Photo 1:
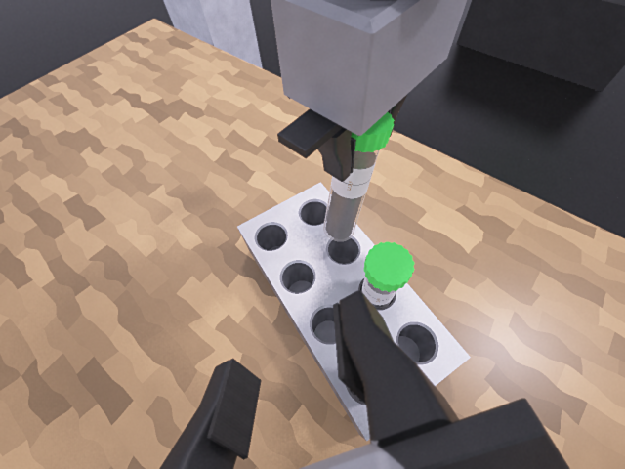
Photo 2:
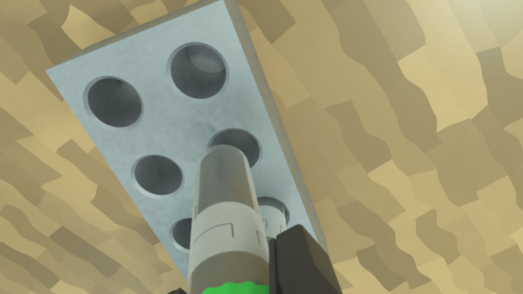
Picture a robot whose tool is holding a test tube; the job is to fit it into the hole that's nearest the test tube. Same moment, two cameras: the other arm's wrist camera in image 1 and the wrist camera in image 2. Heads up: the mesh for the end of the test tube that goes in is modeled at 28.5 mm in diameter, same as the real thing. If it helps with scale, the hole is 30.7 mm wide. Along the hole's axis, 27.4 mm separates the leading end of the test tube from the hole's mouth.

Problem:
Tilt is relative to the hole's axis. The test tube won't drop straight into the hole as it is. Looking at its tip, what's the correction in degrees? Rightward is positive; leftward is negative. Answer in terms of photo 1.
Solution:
+6.0°

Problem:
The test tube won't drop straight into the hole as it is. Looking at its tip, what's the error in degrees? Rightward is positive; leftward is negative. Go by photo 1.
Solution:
-6.0°

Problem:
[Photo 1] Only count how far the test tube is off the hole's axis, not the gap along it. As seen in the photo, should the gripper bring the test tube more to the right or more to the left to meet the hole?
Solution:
It should bring it more to the right.

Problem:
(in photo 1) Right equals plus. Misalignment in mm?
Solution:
-6.3 mm

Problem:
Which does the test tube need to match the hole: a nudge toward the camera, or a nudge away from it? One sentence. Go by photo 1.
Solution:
It needs a nudge toward the camera.

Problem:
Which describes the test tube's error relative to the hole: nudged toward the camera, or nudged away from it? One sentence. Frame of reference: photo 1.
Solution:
It's nudged away from the camera.

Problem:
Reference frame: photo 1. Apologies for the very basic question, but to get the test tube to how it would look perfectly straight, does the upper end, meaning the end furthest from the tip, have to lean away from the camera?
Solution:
No

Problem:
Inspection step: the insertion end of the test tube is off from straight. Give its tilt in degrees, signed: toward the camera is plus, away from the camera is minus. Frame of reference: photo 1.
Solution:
7.9°
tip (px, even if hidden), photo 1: (338, 230)
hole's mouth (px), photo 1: (343, 248)
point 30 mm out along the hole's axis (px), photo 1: (345, 233)
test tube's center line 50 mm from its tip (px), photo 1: (347, 191)
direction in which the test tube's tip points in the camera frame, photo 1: [-0.08, 0.60, 0.80]
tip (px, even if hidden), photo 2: (222, 168)
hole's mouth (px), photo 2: (234, 153)
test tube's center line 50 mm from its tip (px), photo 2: (226, 222)
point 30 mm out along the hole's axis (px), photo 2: (230, 180)
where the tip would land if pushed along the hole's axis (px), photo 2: (227, 143)
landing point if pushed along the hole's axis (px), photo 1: (337, 243)
